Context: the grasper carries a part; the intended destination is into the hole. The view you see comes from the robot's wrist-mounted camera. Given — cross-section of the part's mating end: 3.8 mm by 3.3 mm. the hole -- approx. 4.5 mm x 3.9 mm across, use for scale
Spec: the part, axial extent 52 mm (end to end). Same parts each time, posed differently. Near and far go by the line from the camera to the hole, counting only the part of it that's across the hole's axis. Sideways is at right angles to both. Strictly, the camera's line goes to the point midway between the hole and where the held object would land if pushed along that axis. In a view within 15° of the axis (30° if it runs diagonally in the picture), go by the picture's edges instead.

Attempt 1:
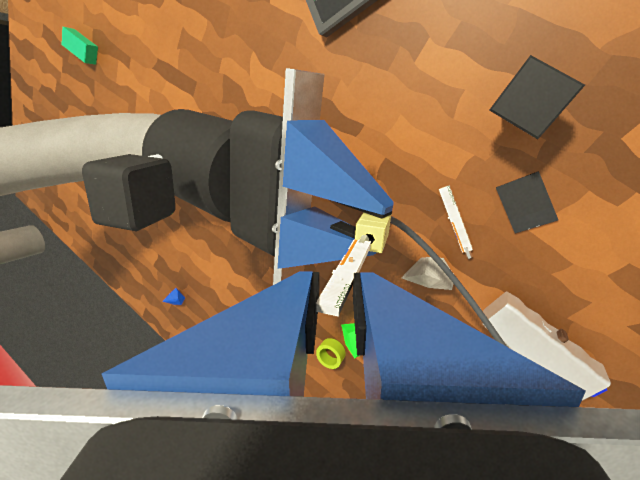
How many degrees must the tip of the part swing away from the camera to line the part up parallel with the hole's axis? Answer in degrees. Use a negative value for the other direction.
1.9
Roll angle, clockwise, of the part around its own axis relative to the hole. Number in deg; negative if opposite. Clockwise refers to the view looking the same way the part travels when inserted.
-1.6
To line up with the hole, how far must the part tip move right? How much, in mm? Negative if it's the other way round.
1.6
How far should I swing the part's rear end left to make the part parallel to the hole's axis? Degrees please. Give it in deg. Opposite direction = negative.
-0.2
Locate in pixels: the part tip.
(364, 238)
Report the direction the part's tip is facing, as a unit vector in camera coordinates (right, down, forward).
[0.32, -0.38, 0.87]
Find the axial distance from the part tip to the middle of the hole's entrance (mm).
0.9

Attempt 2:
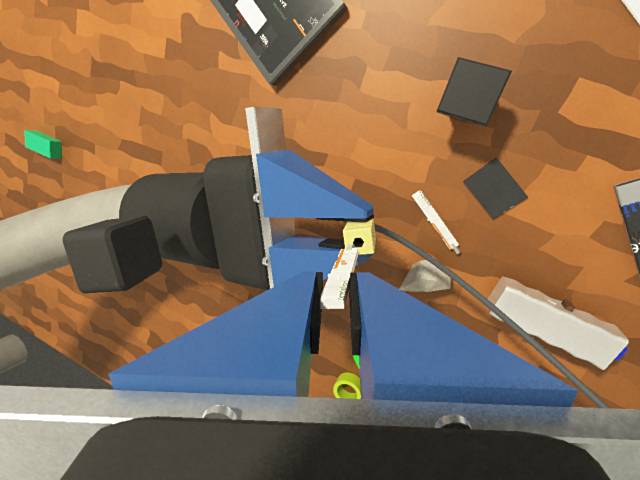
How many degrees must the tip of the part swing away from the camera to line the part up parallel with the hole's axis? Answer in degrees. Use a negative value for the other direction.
0.0
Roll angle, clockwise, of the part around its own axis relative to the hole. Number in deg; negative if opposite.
1.1
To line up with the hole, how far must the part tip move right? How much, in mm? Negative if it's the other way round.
2.3
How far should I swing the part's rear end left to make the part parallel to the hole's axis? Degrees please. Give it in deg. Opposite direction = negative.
0.0
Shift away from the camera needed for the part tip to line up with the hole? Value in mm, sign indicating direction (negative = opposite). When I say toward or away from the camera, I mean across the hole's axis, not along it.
-2.7
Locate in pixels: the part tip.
(351, 247)
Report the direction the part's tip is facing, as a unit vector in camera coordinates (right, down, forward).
[0.19, -0.27, 0.94]
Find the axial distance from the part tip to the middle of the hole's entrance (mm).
1.3

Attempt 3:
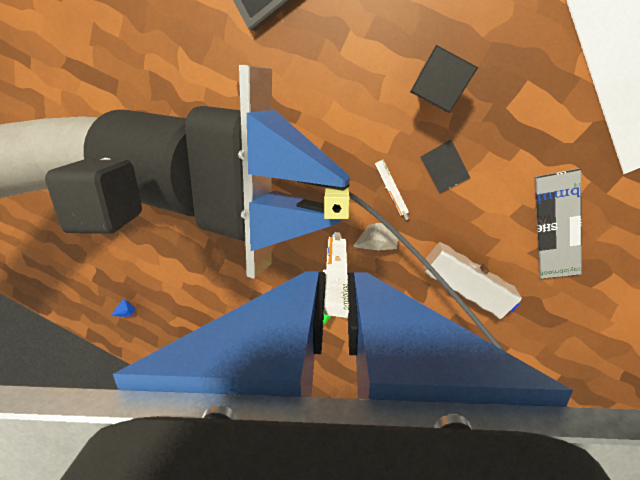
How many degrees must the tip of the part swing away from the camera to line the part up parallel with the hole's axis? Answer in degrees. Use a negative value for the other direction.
0.1
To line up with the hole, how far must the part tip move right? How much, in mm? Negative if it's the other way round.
-0.3
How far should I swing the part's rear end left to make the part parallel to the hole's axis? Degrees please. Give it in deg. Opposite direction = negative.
0.0
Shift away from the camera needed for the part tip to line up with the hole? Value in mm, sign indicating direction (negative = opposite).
-2.8
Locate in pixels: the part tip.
(336, 235)
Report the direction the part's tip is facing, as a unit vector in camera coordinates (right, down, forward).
[0.05, -0.41, 0.91]
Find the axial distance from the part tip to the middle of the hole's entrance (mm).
26.7
